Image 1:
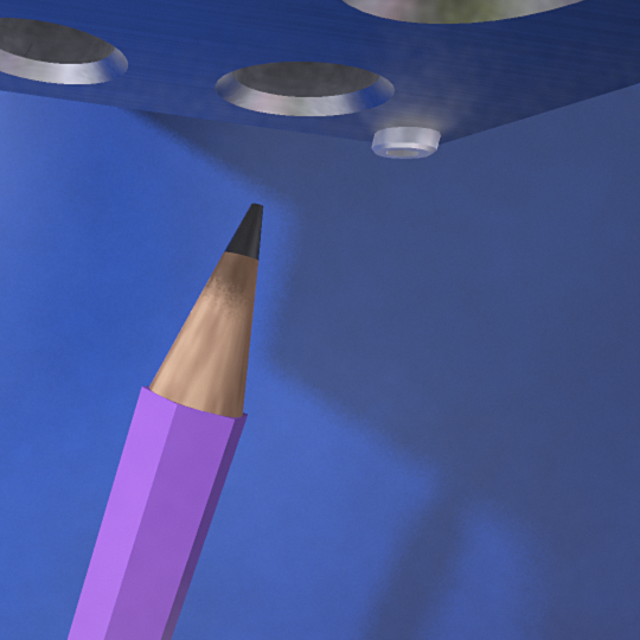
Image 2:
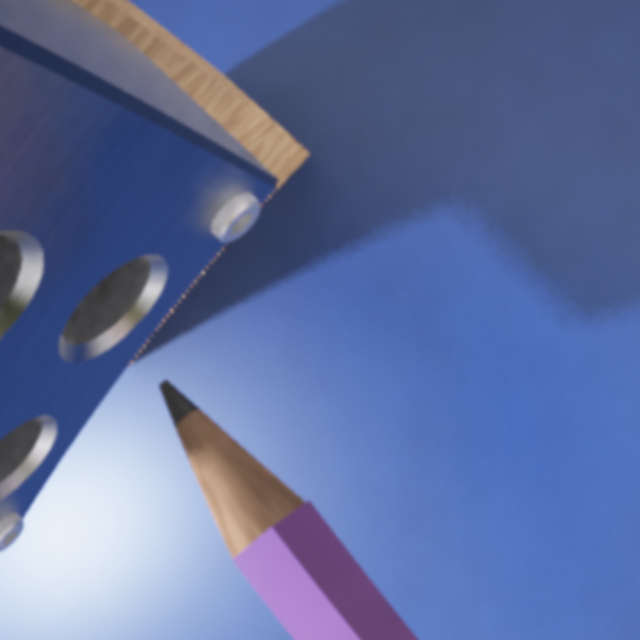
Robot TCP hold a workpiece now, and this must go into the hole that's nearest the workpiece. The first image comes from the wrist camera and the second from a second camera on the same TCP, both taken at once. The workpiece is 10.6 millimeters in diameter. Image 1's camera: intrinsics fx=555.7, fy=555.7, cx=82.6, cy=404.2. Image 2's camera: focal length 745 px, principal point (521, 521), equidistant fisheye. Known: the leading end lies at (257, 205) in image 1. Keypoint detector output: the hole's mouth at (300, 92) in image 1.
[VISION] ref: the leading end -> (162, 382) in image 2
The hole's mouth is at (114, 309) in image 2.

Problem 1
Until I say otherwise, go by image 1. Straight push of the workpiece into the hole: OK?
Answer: No. Tilt the workpiece's back end 7.1 degrees right and 4.2 degrees away from the camera, pivoting on its leading end. Shift the workpiece 1.7 mm right. Then slide it straight in.
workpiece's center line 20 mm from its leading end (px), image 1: (189, 417)
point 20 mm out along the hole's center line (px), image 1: (253, 330)
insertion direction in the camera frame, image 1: [0.12, -0.96, -0.25]
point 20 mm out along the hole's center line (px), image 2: (245, 448)
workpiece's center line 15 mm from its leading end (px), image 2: (249, 504)
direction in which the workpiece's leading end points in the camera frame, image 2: [-0.59, -0.79, -0.15]
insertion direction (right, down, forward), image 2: [-0.70, -0.70, -0.15]
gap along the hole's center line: 9.1 mm
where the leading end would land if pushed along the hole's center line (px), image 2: (107, 322)
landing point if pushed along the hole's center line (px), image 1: (279, 91)
